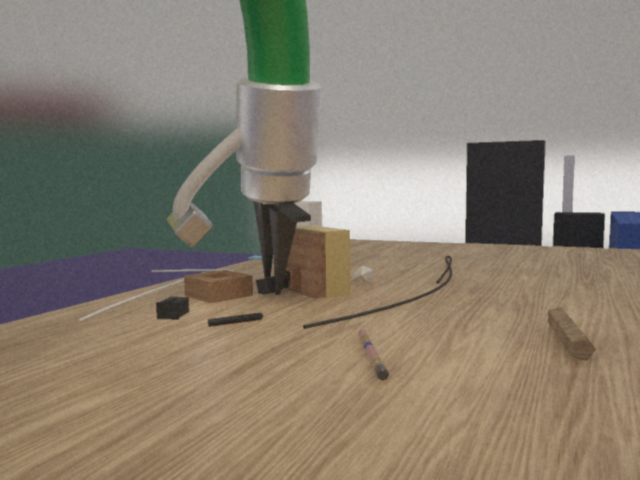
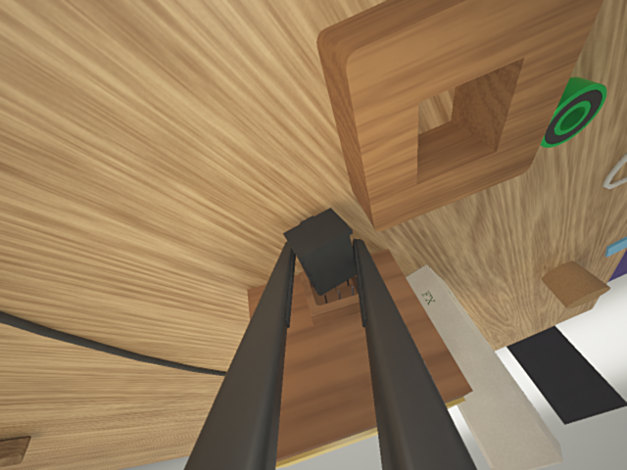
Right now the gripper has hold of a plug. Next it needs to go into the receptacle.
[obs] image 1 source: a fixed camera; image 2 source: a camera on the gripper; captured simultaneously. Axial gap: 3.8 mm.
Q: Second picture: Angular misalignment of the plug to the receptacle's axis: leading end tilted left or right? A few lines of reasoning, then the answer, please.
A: Leading end at (331, 273)
20 mm back along its center line: (319, 241)
If it were straight, that would be at (327, 242)
The difference has a component of 7.3 px left
At about 2.77 px/mm, that's 7.3 / 2.77 = 2.6 mm
Its tail end leans asin(2.6 / 20) = 7° that way, so its leading end points right
Answer: Right
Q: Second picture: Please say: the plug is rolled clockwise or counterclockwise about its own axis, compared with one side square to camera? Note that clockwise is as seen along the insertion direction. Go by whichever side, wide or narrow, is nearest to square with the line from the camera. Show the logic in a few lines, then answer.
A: Across its leading end, its midline runs from (311, 284) to (350, 261)
Square to the camera, that would run from (310, 280) to (352, 265)
So it's rolled about 12° counterclockwise
Answer: Counterclockwise
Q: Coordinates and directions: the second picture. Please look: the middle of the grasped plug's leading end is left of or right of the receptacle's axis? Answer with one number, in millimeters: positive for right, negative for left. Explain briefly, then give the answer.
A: Leading end at (331, 273), receptacle at (334, 284)
Gap along the axis ≈ 3.8 mm
Pushed straight in, it lands at (331, 277)
Its miss has a component of 1.3 px left
Scale that way ≈ 2.35 px/mm
Offset = 1.3 / 2.35 = 0.6 mm
Answer: -0.6
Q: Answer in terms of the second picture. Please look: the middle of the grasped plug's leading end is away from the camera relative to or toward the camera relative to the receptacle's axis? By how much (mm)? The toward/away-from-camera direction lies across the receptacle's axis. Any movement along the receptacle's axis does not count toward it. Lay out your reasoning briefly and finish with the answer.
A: The second picture: leading end at (331, 273), receptacle at (334, 284)
The first picture: leading end at (282, 281), receptacle at (286, 277)
Let g be the gap along the axis, d the offset away from the second picture's camera, and s the offset to the right in the second picture
s ≈ -0.6 mm
In the second picture it looks 4.6 mm out along the axis: 0.5 g + 0.86 d = 4.6
In the first picture it looks 3.6 mm out along the axis: 0.88 g + 0.18 d + 0.44 s = 3.6
Solving: g = 3.7 mm, d = 3.2 mm
Answer: 3.2 mm away
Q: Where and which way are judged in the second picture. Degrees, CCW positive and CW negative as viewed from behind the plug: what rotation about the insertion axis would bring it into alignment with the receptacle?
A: -12°
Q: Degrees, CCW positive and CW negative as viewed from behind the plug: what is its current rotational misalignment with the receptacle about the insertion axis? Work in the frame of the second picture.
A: 12°
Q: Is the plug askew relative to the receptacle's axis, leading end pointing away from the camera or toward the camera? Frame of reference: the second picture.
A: Toward
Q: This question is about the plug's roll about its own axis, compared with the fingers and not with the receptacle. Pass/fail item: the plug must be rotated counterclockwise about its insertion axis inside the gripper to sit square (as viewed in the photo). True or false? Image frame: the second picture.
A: False
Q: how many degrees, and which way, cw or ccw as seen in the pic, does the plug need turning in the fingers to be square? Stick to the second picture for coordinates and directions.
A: 27° cw
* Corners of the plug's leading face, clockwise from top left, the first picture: (276, 275), (286, 273), (289, 287), (279, 288)
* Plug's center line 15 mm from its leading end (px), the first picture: (270, 284)
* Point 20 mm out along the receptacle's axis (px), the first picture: (268, 279)
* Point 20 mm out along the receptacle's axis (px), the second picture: (330, 255)
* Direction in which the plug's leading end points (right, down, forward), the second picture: [0.25, 0.67, 0.70]
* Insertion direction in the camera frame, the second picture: [0.12, 0.65, 0.75]
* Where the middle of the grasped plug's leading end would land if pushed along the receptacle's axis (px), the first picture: (286, 280)
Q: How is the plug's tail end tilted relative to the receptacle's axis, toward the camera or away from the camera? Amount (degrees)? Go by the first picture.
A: 6° toward
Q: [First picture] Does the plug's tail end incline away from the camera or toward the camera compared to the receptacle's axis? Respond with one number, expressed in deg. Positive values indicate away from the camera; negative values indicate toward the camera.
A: -6
